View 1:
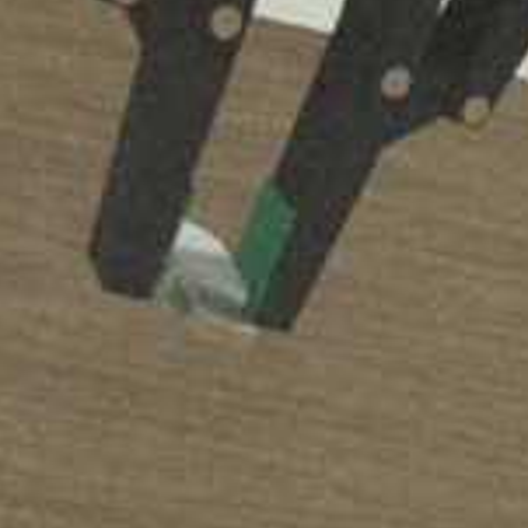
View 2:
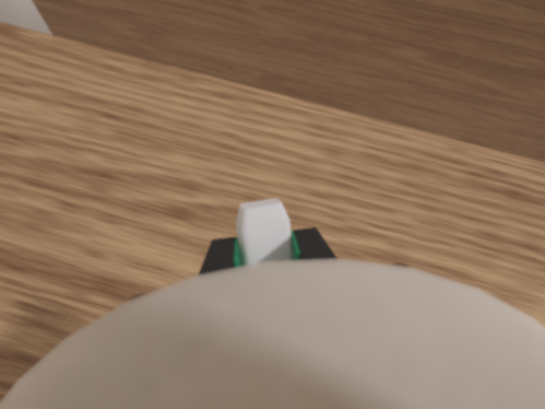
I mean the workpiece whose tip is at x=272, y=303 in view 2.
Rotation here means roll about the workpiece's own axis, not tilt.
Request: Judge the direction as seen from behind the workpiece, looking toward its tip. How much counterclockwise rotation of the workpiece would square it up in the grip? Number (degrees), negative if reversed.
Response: -10
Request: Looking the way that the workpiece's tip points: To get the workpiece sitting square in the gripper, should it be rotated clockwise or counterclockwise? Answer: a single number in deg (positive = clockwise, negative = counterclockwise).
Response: 10
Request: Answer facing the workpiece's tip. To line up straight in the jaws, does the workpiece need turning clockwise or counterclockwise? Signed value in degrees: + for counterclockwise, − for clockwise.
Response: 10
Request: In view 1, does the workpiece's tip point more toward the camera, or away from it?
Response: Toward
